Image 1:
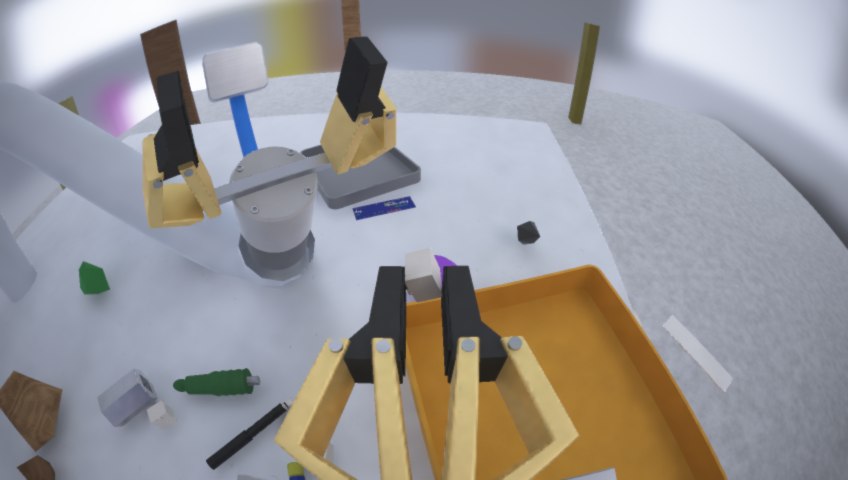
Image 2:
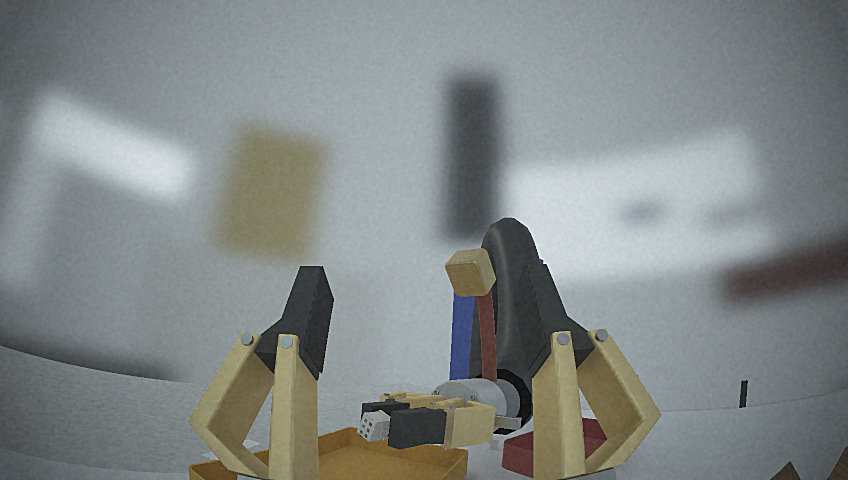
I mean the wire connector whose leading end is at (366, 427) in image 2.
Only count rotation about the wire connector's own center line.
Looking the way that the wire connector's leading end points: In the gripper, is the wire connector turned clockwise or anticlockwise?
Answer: anticlockwise
